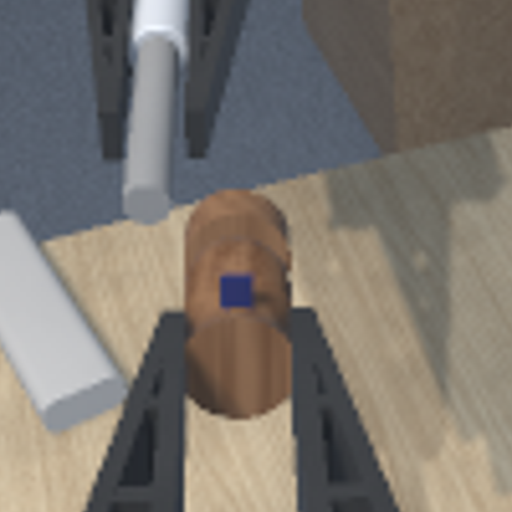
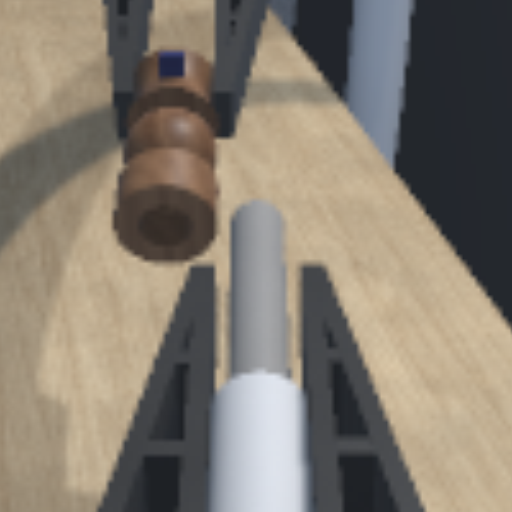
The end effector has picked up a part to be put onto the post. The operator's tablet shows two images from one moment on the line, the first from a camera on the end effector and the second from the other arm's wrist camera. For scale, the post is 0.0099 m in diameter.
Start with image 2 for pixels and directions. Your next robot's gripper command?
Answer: Tilt the part's tail end 12.0° to the far side, pivoting on its leading end. Move the part 17 mm right and 5 mm to the near side. Then guide it straight on.
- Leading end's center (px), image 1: x=236, y=235
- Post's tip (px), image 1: x=146, y=205
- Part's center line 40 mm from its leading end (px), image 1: x=238, y=343
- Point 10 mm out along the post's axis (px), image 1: x=144, y=237
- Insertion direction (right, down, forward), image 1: [-0.02, -0.69, 0.72]
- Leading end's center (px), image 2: x=165, y=226
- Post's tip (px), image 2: x=257, y=223
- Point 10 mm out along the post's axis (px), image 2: x=256, y=198
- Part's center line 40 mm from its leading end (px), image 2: x=174, y=106
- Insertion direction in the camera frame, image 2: [0.00, 0.52, -0.85]
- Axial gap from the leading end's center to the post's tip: 6 mm
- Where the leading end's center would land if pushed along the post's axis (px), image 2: x=163, y=240
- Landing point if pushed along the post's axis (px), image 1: x=236, y=217
